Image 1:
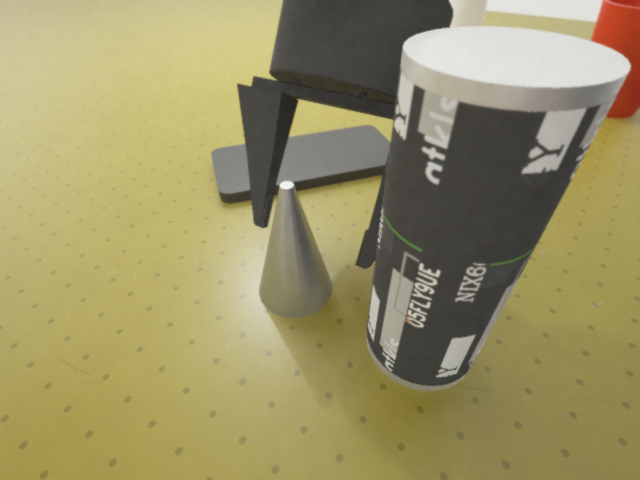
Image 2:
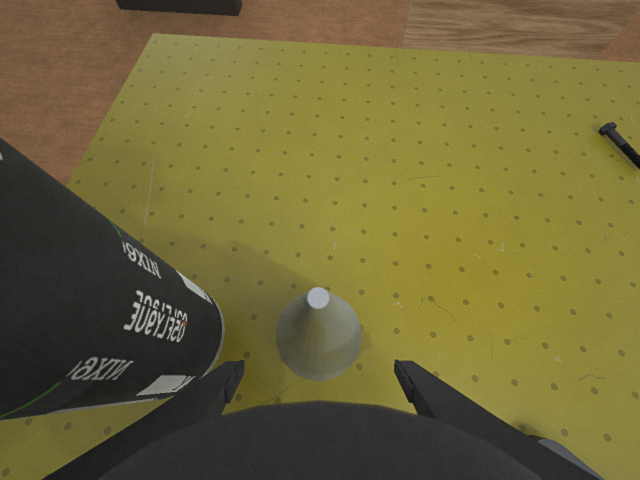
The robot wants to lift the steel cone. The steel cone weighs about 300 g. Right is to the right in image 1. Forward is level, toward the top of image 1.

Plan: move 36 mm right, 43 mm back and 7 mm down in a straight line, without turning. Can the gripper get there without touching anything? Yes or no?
No
